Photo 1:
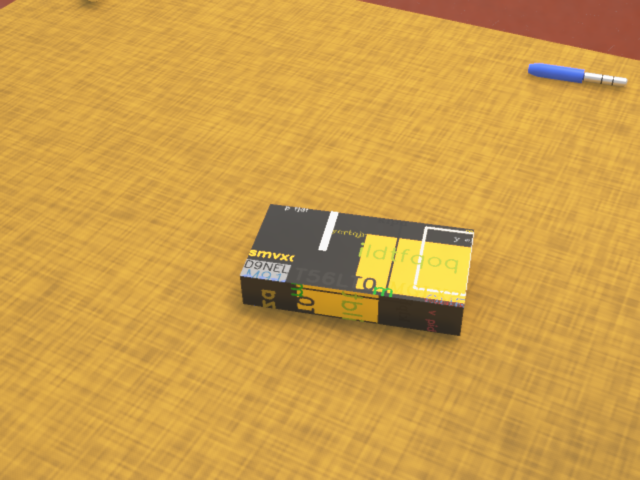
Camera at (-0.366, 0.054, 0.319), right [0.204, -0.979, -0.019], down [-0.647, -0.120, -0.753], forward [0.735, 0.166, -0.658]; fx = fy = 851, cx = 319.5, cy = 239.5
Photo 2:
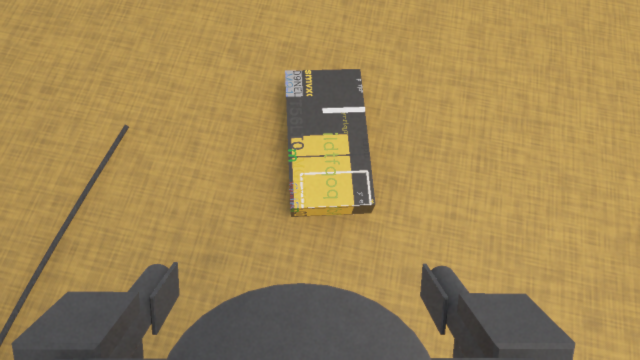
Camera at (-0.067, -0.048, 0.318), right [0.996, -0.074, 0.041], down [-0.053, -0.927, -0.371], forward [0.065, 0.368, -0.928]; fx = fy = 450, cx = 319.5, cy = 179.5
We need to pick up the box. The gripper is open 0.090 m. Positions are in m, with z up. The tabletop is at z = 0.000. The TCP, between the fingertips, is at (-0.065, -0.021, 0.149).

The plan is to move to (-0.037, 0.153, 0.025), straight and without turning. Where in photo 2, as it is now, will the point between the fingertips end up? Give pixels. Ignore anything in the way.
(323, 76)

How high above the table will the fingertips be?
0.025 m

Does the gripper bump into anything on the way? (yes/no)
no

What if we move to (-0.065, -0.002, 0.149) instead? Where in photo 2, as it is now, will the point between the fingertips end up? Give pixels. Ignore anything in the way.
(298, 230)

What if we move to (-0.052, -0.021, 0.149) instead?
(335, 276)
